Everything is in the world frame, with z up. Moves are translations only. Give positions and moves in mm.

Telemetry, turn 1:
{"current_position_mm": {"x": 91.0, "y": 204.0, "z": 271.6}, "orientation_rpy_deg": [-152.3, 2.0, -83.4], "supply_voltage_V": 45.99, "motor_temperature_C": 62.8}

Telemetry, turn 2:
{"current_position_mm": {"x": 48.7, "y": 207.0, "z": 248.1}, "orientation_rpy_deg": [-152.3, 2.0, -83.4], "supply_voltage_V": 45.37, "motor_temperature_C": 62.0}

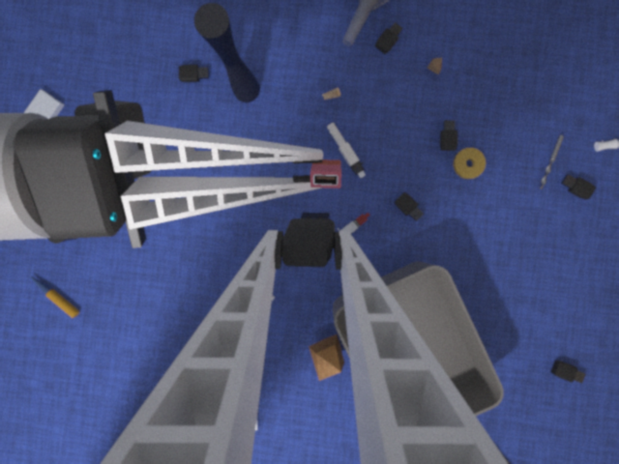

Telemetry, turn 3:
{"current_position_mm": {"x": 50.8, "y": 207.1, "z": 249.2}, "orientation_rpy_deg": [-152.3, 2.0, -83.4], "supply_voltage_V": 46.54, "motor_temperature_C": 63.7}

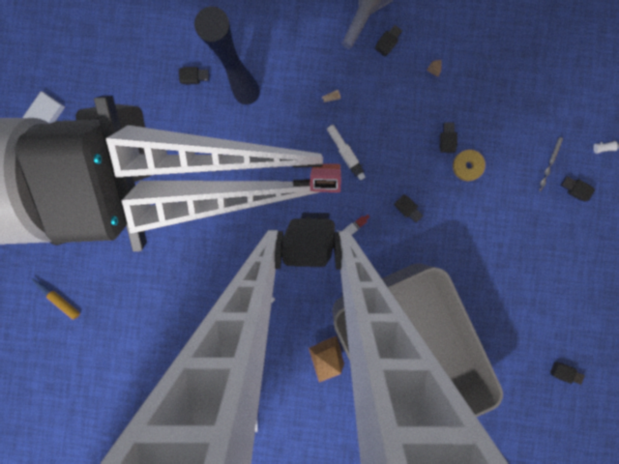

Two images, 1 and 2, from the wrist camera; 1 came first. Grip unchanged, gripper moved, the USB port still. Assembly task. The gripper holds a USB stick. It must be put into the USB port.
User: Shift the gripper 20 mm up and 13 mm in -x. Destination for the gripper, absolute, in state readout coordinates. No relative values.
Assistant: {"x": 37.8, "y": 207.1, "z": 269.2}
